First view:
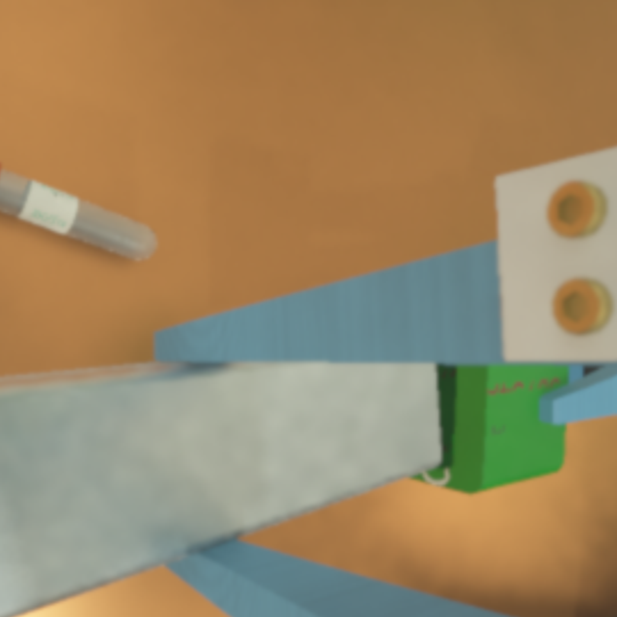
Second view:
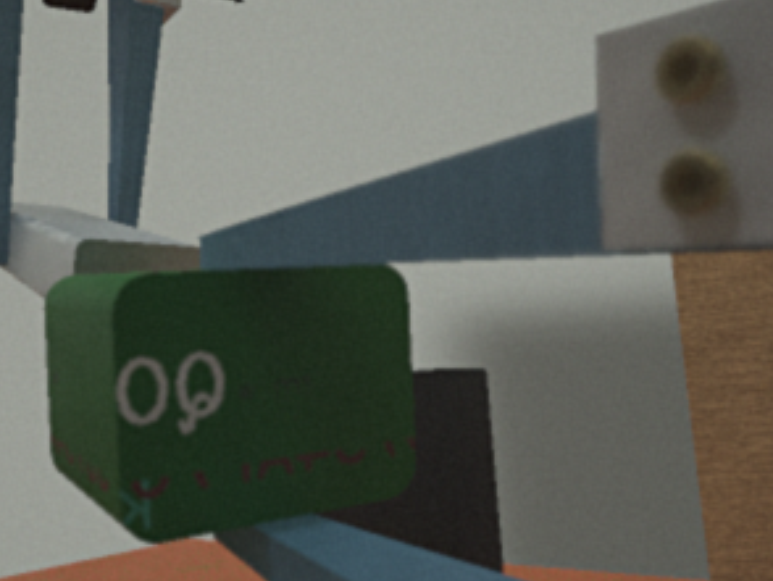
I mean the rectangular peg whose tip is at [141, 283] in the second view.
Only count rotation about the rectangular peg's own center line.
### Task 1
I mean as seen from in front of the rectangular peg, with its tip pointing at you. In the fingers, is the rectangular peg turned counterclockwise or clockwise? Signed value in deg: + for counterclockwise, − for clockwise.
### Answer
0

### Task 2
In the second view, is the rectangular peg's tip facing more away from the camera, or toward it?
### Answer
Toward
